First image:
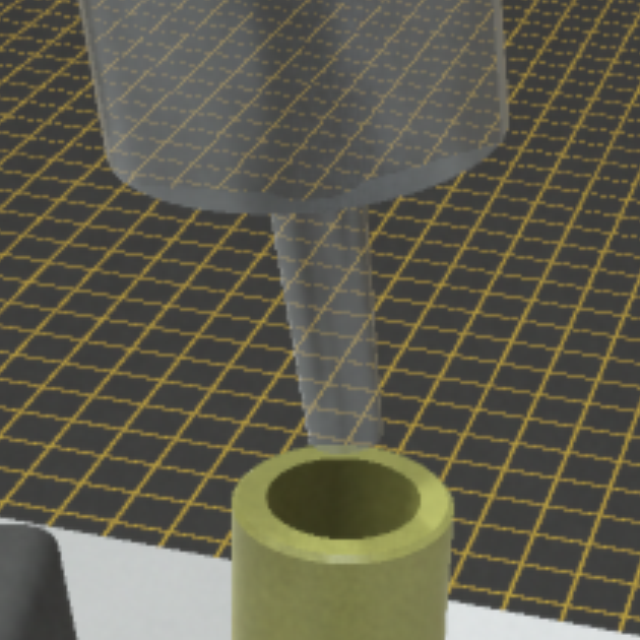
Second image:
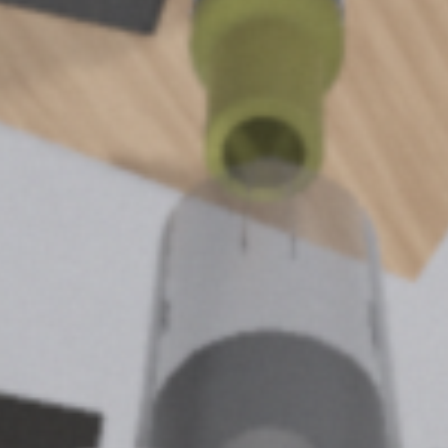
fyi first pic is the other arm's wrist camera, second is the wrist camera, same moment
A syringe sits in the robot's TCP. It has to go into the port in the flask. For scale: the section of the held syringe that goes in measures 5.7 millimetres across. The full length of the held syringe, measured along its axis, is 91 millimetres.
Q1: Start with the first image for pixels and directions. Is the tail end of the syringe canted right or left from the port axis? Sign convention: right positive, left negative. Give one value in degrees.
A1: -7

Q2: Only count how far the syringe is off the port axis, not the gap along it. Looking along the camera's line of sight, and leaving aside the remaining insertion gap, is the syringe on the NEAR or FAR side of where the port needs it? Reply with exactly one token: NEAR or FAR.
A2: FAR

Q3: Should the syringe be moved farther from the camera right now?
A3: No

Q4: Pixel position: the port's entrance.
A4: (343, 497)

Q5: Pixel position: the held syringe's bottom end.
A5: (345, 435)

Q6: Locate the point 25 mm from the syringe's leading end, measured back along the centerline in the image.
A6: (298, 43)

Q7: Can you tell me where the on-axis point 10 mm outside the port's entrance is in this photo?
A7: (347, 356)

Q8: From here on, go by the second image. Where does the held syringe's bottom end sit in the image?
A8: (268, 174)

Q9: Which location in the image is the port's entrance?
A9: (263, 153)

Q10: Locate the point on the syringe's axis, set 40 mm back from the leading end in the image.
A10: (268, 375)

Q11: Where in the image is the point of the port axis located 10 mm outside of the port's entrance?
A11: (262, 204)

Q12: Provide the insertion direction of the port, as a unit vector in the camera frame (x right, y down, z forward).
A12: [0.02, -0.72, 0.70]

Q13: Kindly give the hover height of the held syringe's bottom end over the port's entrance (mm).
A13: 4 mm

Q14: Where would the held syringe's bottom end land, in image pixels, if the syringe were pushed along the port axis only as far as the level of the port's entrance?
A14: (269, 154)

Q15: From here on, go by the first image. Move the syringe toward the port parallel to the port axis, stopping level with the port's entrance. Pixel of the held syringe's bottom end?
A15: (344, 492)
